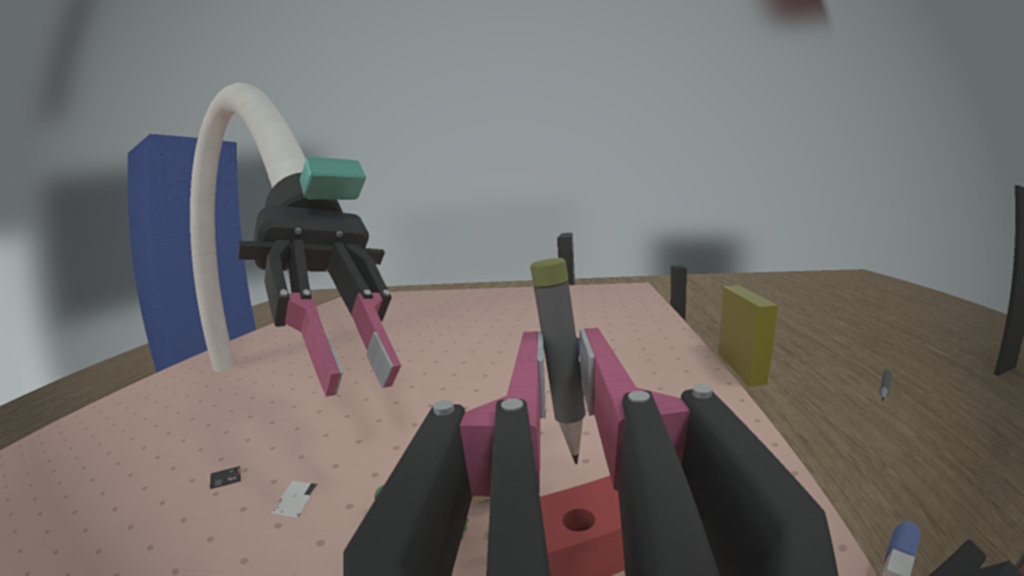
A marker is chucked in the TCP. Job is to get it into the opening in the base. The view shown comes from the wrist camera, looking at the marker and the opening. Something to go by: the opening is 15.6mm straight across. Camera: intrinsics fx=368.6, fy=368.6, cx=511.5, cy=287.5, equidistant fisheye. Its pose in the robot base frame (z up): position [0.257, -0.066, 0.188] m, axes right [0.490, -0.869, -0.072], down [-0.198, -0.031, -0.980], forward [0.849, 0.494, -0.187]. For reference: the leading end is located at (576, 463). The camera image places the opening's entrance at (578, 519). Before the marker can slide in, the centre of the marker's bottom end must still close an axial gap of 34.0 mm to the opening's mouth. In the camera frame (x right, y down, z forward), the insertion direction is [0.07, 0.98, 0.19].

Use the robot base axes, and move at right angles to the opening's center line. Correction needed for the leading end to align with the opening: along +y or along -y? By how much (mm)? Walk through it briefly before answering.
Move right ≈ 1.8 mm, along [0.34, -0.94, 0.00]
Move farther from the camera ≈ -1.7 mm, along [0.94, 0.34, 0.00]
y: 1.8 × -0.94 + -1.7 × 0.34 = -2.3 mm
Final answer: 2.3 mm -y
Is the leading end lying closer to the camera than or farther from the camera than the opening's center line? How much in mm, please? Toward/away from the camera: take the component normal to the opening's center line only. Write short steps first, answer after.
Leading end at (576, 463), opening at (578, 519)
Gap along the axis ≈ 34.0 mm
Pushed straight in, it lands at (575, 517)
Its miss has a component of 2.5 px farther from the camera
Scale that way ≈ 1.47 px/mm
Offset = 2.5 / 1.47 = 1.7 mm
Final answer: 1.7 mm farther
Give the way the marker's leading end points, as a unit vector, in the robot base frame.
[0.03, -0.10, -0.99]
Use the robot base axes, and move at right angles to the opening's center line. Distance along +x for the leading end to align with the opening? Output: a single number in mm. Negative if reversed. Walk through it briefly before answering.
Move right ≈ 1.8 mm, along [0.34, -0.94, 0.00]
Move farther from the camera ≈ -1.7 mm, along [0.94, 0.34, 0.00]
x: 1.8 × 0.34 + -1.7 × 0.94 = -1.0 mm
Final answer: -1.0
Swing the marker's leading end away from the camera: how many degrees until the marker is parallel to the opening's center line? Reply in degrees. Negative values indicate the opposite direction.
0
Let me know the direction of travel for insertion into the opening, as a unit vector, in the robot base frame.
[0.00, 0.00, -1.00]
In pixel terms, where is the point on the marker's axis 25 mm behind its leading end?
(570, 414)
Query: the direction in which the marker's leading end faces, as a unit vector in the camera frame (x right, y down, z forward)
[0.17, 0.97, 0.17]
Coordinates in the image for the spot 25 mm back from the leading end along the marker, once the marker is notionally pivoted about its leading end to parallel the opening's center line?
(576, 414)
